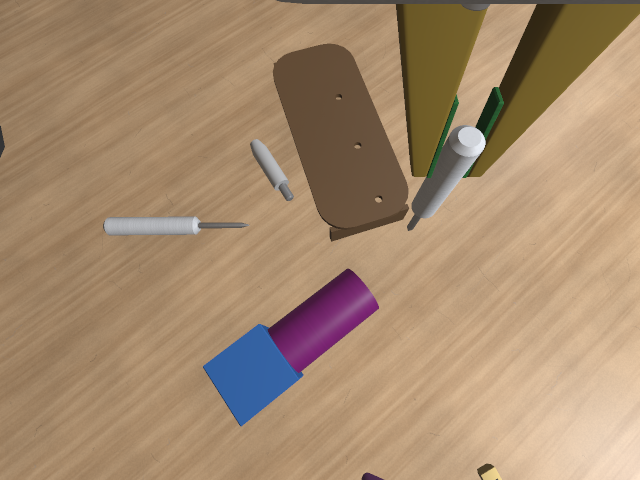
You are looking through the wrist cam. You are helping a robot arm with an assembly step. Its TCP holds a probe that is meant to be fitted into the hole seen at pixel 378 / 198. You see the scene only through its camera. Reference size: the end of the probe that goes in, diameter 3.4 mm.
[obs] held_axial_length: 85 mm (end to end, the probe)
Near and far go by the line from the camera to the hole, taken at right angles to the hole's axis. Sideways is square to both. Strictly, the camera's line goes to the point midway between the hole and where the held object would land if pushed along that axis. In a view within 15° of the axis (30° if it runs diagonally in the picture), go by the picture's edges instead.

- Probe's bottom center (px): (408, 230)
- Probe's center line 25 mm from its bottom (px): (419, 212)
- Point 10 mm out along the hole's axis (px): (381, 191)
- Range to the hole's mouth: 20.5 cm
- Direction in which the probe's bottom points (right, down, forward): [0.00, 0.29, 0.96]
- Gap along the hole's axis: 9.5 mm
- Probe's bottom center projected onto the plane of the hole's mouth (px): (404, 236)
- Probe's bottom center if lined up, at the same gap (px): (381, 191)

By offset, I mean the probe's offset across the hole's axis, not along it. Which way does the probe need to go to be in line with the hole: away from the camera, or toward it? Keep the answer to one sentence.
It needs to go away from the camera.
